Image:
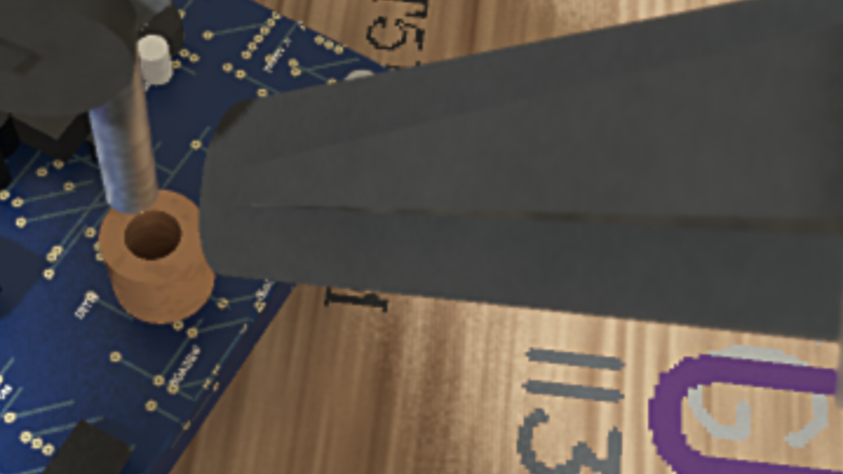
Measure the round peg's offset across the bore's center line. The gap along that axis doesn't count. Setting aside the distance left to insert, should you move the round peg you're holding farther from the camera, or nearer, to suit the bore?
Farther

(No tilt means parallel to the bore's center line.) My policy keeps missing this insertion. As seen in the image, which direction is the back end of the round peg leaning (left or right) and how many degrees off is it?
Right, 3 degrees

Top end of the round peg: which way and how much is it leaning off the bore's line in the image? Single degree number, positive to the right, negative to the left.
3°

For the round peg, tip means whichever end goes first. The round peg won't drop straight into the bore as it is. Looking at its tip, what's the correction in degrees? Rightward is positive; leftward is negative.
+3°
